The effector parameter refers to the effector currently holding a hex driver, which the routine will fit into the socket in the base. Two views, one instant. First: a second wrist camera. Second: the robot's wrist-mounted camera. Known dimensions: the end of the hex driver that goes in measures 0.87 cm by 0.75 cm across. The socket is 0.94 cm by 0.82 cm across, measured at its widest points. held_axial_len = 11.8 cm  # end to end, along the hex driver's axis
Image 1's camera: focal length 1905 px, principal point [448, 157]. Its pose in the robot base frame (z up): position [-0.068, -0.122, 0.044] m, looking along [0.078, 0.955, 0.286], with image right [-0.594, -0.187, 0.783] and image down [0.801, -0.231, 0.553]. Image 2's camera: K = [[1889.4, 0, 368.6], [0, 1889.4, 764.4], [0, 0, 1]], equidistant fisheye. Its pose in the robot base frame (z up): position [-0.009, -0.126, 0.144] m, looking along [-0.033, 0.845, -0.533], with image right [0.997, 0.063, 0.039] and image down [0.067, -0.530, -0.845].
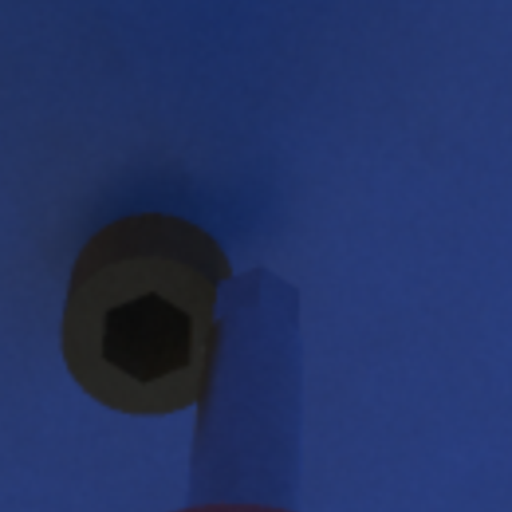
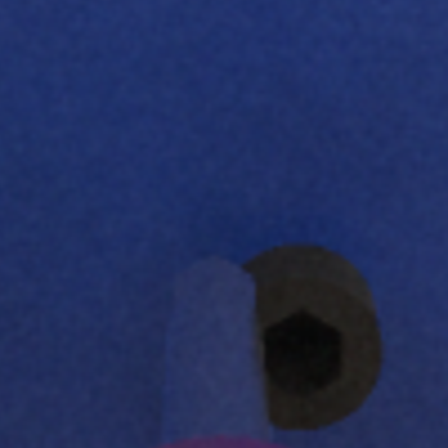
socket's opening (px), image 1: [148, 338]
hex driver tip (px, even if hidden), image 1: [256, 306]
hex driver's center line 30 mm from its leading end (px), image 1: [246, 459]
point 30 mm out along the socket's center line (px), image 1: [134, 499]
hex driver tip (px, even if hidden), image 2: [213, 295]
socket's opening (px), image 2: [300, 355]
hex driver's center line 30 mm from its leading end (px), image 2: [216, 422]
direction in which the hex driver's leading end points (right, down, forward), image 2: [-0.08, -0.57, 0.82]
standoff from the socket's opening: 0.3 mm
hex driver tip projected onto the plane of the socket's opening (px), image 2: [214, 294]
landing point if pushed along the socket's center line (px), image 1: [256, 304]
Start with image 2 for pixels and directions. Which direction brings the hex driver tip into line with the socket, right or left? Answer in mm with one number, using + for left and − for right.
-8.2
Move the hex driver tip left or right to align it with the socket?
right
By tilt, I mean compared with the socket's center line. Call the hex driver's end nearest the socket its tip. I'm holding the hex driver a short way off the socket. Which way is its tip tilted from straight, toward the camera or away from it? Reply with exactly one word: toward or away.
toward
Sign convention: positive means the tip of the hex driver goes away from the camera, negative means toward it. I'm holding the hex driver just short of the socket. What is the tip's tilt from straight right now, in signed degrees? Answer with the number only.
-2
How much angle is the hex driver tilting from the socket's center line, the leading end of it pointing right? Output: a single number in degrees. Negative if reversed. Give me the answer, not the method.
-1
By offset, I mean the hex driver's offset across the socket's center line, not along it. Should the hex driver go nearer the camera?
No
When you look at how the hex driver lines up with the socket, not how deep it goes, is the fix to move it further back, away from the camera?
Yes
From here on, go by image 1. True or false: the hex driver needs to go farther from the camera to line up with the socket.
True
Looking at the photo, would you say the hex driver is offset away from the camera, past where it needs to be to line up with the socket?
No
